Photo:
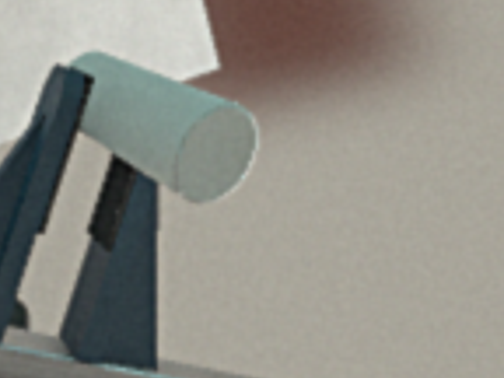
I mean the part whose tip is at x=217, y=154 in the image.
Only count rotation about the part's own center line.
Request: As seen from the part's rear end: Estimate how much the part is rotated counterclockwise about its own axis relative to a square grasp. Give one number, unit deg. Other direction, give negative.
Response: 15
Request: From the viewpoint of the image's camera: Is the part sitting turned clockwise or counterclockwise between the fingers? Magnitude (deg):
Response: clockwise, 15 deg
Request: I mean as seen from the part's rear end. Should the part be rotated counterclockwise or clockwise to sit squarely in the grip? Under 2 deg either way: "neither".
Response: clockwise
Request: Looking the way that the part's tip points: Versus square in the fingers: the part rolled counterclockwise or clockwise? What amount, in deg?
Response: counterclockwise, 15 deg
